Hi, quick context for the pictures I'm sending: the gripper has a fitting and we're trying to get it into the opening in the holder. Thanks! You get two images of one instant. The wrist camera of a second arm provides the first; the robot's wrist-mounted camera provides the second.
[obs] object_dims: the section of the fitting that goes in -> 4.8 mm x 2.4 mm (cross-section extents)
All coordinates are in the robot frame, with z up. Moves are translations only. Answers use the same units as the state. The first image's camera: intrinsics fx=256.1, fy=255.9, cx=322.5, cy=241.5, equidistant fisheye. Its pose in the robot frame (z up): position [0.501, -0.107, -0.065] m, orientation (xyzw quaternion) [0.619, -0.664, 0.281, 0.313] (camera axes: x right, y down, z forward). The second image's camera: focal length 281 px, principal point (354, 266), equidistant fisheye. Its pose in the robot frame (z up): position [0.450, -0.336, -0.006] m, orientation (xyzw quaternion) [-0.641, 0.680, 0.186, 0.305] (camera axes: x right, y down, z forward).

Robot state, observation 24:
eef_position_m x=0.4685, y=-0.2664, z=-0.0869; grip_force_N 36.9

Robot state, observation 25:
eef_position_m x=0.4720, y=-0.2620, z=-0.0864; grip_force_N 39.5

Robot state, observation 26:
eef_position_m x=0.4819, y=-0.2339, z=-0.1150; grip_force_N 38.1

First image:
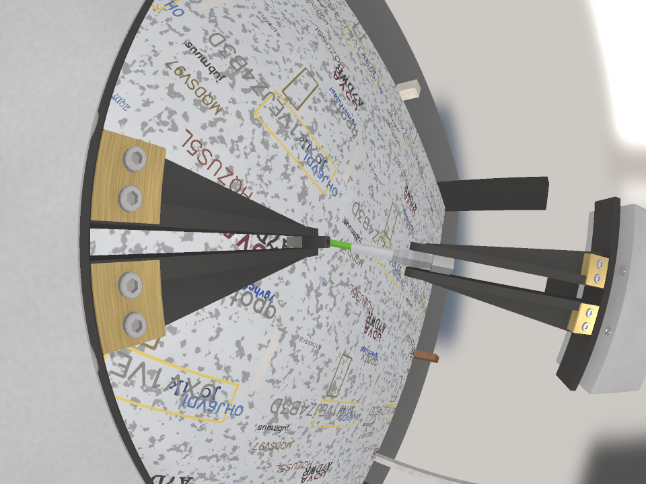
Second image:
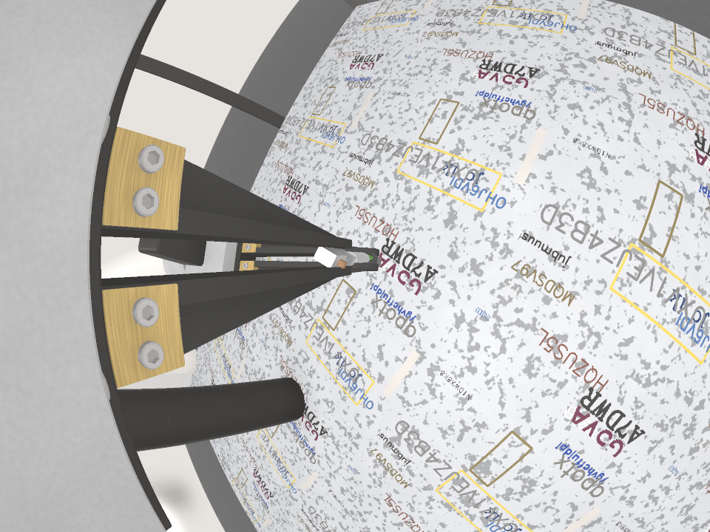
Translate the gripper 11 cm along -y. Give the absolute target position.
x=0.4819, y=-0.3439, z=-0.1150
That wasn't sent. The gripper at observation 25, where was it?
x=0.4720, y=-0.2620, z=-0.0864
